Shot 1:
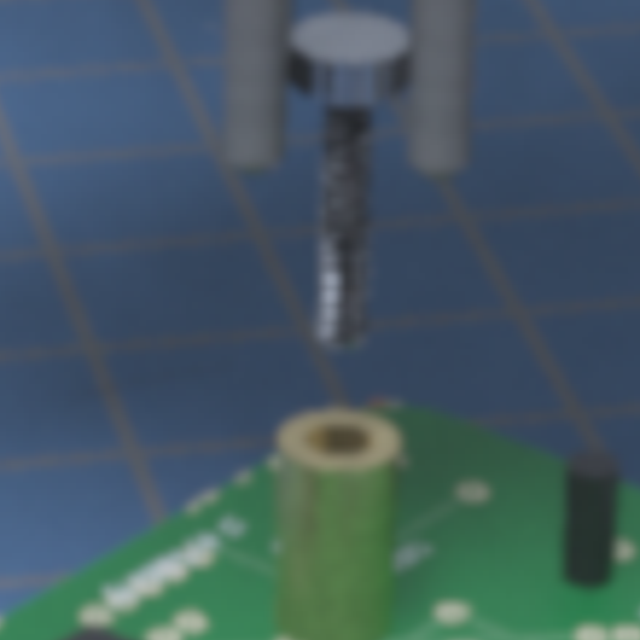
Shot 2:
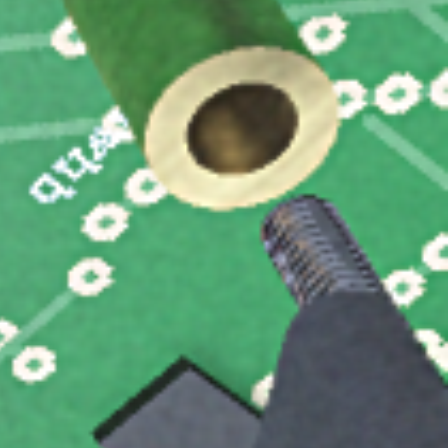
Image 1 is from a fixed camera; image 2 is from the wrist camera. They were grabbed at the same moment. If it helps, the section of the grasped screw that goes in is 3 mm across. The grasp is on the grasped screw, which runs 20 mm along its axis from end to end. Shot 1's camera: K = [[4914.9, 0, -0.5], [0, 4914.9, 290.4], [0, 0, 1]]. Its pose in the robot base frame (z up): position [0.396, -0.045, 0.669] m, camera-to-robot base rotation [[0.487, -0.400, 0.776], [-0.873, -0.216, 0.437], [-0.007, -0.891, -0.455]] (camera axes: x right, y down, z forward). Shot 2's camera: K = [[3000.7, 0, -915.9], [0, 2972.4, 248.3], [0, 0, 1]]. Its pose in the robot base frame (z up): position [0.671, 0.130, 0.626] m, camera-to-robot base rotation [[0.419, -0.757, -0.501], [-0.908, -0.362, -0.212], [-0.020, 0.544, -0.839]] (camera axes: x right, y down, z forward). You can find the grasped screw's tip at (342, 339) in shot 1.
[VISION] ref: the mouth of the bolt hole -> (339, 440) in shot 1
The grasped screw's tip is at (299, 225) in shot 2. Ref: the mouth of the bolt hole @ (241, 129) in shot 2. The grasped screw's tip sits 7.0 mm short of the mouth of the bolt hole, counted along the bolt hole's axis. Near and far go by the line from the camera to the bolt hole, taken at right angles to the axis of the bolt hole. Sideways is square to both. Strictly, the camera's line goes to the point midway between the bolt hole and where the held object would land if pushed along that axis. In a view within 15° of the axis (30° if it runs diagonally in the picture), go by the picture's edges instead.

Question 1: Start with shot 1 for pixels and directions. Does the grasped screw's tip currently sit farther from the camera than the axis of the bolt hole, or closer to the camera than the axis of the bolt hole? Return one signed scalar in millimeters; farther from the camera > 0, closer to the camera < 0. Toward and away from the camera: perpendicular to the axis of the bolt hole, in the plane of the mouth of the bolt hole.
0
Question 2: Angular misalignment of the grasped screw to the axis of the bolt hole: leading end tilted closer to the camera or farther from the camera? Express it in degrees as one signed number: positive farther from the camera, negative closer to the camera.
0
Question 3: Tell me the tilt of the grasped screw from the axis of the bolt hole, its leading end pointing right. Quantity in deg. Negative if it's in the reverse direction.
0
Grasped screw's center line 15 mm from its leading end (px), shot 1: (348, 113)
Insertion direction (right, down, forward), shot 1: [0.01, 0.89, 0.45]
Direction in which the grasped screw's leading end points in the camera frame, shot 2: [0.02, -0.54, 0.84]
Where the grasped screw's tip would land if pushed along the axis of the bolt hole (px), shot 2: (242, 131)
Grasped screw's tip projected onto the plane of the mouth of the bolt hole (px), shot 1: (339, 440)
